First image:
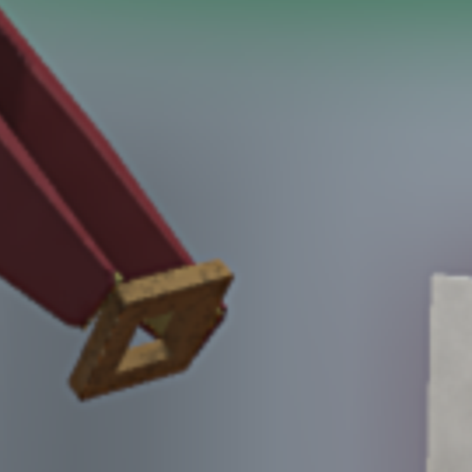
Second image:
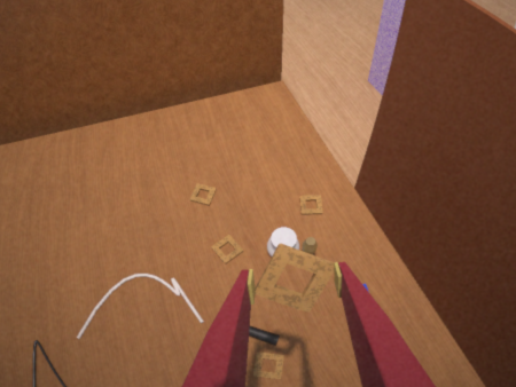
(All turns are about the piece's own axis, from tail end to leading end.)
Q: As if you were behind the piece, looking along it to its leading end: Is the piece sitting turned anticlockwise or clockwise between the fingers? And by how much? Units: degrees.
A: Clockwise, 29°

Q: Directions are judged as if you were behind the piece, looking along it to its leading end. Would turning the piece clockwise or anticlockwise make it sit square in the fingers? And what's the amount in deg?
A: Anticlockwise, 29°

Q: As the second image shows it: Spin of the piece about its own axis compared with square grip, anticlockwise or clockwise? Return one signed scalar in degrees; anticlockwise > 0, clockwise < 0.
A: -29

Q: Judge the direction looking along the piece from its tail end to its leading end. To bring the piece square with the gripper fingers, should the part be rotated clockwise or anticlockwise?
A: Anticlockwise
